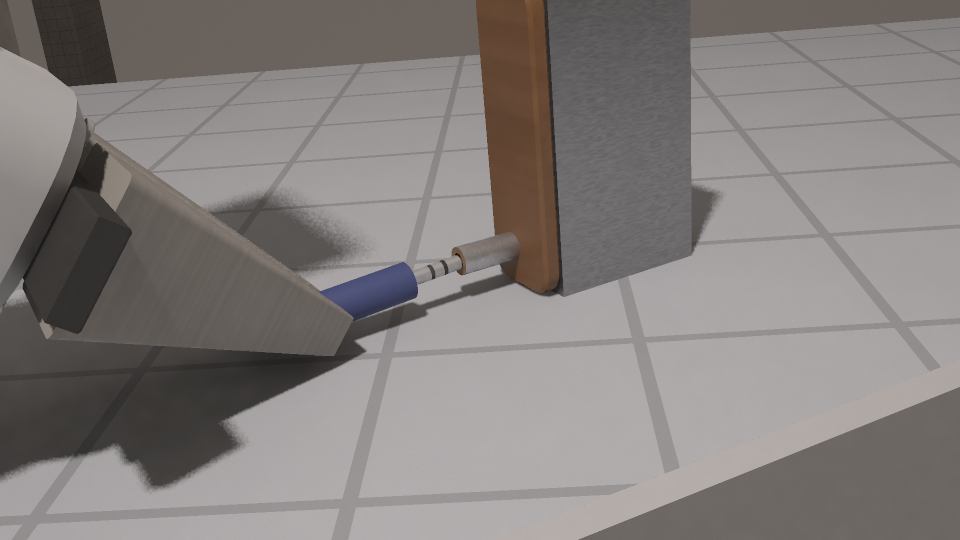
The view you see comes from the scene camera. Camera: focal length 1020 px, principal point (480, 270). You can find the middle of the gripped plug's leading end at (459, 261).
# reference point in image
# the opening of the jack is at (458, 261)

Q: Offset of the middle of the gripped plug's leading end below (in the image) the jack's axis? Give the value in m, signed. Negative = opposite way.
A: 0.0002
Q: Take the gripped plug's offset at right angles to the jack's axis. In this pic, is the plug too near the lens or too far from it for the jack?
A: Too near
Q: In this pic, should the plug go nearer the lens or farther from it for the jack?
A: Farther
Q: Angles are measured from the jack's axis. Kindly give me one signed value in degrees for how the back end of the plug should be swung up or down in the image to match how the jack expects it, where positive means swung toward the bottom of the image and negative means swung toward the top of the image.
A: -3°
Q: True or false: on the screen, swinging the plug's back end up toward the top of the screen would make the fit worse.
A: False
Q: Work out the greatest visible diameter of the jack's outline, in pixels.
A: 17
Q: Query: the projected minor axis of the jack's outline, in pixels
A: 7
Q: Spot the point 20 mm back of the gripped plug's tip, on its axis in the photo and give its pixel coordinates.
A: (385, 288)
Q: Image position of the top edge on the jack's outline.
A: (456, 253)
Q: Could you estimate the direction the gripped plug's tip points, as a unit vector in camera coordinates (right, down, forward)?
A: [0.84, -0.31, 0.45]
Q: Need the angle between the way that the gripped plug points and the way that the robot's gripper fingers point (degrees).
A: 41
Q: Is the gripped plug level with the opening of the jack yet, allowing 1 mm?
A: yes
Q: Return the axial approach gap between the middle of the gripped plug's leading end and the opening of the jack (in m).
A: 0.0002
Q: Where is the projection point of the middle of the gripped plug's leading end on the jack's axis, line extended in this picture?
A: (457, 261)
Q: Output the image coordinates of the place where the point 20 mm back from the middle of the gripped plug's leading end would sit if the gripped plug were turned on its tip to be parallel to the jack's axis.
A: (383, 283)
